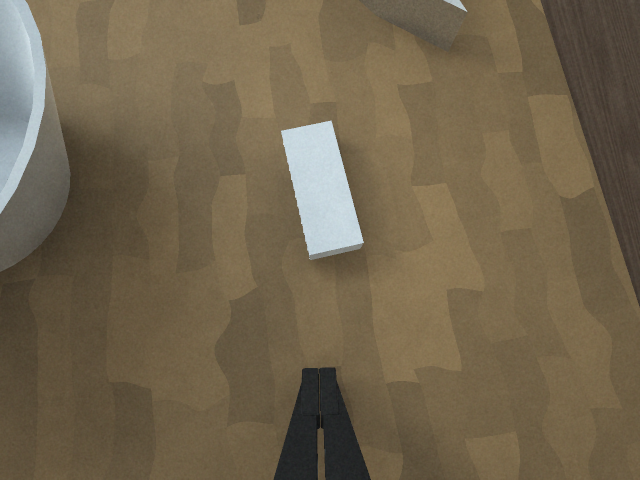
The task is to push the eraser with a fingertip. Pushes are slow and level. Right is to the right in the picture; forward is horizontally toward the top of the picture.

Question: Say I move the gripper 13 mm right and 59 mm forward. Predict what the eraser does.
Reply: It slides, and turns counterclockwise by about 5° (seen from above).
